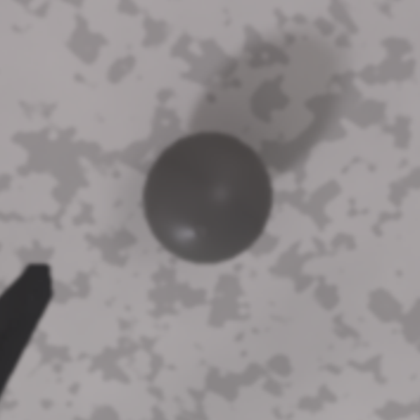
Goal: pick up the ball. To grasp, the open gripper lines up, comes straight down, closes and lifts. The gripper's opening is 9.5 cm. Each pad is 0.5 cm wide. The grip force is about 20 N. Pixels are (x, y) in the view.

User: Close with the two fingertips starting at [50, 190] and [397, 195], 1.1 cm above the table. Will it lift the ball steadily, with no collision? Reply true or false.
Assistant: true
